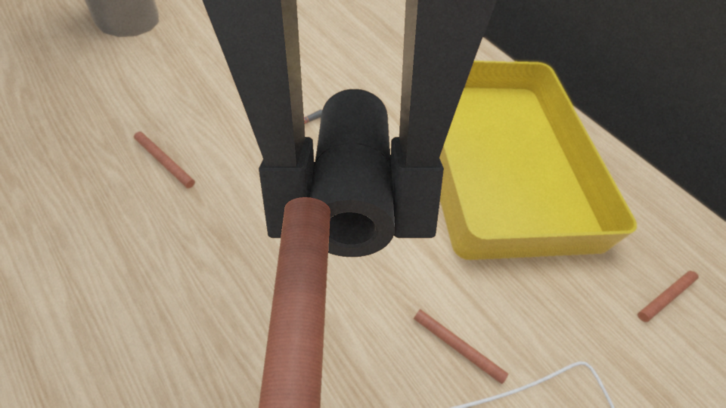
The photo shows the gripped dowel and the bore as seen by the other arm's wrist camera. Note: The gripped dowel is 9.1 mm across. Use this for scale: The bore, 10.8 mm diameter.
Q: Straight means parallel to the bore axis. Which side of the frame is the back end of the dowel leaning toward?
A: Right

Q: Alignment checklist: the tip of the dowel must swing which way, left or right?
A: right

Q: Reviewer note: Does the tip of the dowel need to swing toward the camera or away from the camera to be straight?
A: The tip needs to swing 8° away from the camera.

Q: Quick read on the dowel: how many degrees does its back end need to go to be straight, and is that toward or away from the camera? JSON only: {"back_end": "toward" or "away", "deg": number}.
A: {"back_end": "toward", "deg": 8}

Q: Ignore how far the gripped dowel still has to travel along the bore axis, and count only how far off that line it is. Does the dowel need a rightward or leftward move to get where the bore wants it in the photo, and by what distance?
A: Rightward, 9.1 mm

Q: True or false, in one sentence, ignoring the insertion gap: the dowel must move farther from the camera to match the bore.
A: True, it must move farther from the camera.

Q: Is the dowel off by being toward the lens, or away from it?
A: Toward the lens, 6.8 mm.

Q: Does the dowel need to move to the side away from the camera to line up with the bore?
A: Yes
